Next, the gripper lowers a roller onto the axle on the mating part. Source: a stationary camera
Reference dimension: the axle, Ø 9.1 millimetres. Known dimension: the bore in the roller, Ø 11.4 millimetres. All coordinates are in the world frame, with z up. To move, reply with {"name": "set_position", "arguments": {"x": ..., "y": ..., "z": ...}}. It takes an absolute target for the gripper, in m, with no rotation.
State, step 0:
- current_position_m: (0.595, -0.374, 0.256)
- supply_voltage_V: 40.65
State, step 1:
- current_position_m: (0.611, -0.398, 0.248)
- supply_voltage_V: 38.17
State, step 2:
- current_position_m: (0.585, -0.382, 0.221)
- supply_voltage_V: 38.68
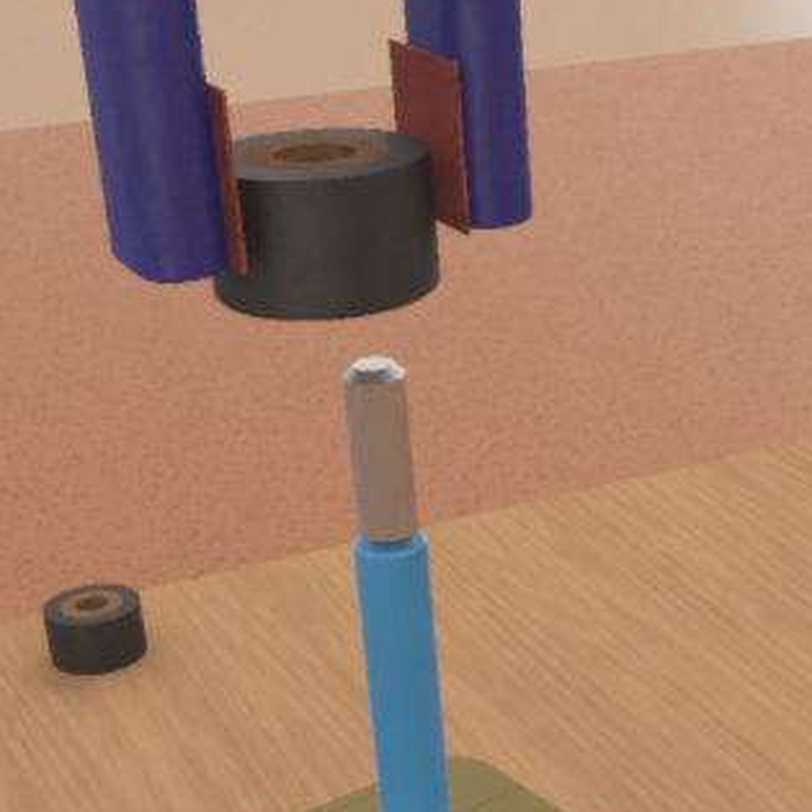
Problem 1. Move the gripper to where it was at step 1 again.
{"name": "set_position", "arguments": {"x": 0.611, "y": -0.398, "z": 0.248}}
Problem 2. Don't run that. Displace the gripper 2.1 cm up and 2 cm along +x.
{"name": "set_position", "arguments": {"x": 0.605, "y": -0.382, "z": 0.242}}
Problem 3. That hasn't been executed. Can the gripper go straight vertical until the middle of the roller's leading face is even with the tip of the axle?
{"name": "set_position", "arguments": {"x": 0.585, "y": -0.382, "z": 0.209}}
